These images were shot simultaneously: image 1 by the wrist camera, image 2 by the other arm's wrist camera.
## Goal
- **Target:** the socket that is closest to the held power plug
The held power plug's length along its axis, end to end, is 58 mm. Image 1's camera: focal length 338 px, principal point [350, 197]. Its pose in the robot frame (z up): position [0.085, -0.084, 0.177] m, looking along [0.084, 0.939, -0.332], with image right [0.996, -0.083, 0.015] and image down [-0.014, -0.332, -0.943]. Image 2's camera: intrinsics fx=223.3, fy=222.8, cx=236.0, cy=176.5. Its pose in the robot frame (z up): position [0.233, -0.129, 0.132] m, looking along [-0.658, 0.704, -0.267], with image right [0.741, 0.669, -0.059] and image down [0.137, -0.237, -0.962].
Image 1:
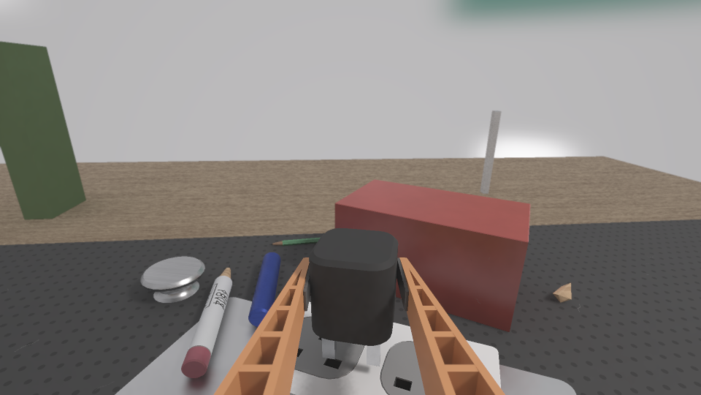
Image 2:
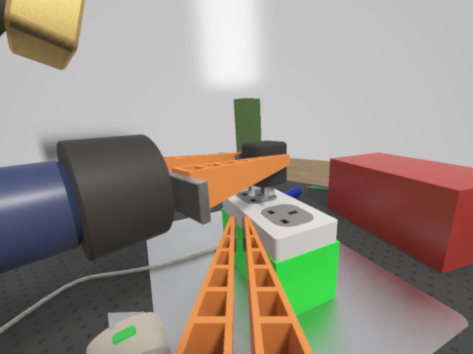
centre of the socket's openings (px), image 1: [320, 344]
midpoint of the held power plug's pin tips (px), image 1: [354, 345]
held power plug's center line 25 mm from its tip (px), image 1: [355, 304]
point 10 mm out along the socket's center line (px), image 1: [320, 328]
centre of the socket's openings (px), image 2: [256, 195]
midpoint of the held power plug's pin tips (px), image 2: [265, 196]
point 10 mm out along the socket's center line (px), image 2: [256, 187]
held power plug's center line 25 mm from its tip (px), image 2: [264, 174]
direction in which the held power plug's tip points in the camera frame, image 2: [0.05, 0.97, 0.24]
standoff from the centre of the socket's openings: 5.0 mm
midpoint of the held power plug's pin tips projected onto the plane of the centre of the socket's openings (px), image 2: [265, 201]
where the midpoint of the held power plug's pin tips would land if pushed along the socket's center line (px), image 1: [354, 353]

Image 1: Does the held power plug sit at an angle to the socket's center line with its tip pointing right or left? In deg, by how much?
1° right

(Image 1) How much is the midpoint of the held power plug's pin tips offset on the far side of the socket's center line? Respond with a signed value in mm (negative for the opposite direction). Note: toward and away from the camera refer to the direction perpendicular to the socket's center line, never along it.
-6.9

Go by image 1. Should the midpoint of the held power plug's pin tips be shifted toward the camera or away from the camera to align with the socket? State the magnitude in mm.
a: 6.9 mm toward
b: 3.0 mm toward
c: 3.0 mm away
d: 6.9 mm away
d

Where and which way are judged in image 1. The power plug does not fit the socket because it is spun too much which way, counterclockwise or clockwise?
counterclockwise

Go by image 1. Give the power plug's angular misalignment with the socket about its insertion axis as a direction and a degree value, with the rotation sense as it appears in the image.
anticlockwise 8 deg

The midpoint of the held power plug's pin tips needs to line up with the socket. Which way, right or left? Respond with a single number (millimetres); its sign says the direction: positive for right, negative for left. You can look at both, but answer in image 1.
-18.0

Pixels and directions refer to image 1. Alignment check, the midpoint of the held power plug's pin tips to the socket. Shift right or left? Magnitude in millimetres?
18.0 mm left

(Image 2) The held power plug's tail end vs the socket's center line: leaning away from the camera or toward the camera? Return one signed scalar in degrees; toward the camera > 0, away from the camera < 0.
-1

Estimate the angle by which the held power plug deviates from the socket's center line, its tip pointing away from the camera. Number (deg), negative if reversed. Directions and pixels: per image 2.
-1
